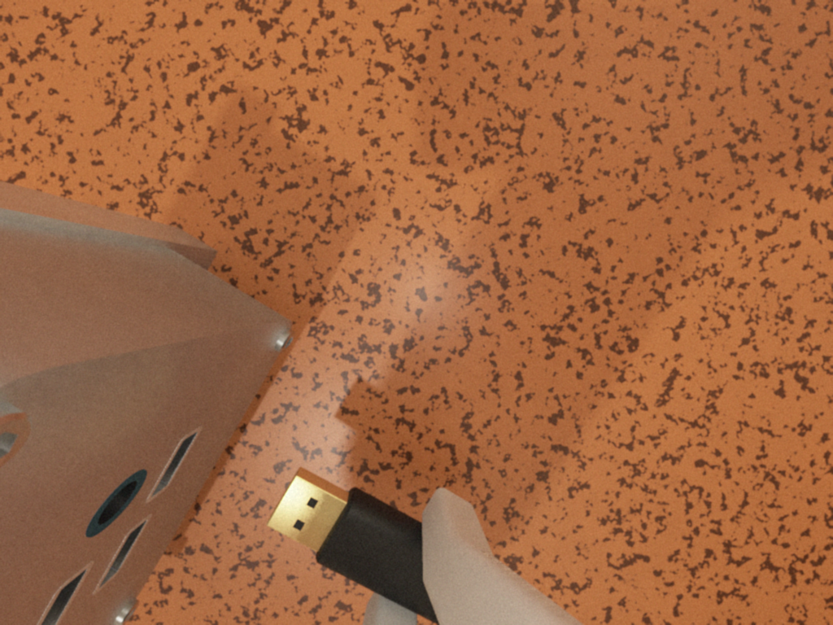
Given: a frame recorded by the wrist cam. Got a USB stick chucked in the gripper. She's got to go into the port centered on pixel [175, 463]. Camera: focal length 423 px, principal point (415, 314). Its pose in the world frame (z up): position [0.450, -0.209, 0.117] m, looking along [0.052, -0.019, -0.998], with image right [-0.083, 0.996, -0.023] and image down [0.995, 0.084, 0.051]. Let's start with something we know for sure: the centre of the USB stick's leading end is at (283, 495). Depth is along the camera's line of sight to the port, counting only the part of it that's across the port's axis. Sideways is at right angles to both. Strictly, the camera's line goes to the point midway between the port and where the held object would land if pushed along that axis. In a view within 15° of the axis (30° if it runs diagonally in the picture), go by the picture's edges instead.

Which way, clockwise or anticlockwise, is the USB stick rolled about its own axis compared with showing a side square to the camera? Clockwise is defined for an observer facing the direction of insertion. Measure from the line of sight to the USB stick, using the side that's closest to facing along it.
anticlockwise
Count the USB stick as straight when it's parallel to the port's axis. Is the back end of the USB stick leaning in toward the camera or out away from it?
away
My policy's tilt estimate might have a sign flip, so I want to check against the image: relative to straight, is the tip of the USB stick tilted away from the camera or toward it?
The tip is tilted toward the camera.
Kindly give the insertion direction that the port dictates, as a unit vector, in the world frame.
[-0.44, -0.90, 0.00]
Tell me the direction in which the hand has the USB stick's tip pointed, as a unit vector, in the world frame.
[-0.44, -0.89, 0.09]
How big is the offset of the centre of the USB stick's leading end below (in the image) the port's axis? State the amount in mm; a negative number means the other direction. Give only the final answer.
-4.8
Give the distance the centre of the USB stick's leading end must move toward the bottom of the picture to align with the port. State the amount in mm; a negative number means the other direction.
4.8
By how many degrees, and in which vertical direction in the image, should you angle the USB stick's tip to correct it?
3° up
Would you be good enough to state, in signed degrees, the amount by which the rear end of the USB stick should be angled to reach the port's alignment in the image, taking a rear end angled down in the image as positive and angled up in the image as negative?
+3°
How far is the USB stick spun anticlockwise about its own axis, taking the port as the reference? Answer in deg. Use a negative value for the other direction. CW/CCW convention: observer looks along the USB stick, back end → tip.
-1
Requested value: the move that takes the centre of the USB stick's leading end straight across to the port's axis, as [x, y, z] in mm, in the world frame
[0.5, -0.2, 8.1]
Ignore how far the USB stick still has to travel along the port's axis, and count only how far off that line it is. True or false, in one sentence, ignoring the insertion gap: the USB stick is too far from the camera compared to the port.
True, it is too far from the camera.
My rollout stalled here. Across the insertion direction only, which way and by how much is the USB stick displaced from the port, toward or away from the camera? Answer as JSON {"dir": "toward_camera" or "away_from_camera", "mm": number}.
{"dir": "away_from_camera", "mm": 6.6}
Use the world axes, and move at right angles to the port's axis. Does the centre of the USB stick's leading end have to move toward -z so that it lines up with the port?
no
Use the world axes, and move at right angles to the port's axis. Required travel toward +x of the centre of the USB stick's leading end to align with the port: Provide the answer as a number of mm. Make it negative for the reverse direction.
0.5
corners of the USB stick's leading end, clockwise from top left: (300, 465), (295, 475), (265, 525), (271, 513)
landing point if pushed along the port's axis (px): (199, 445)
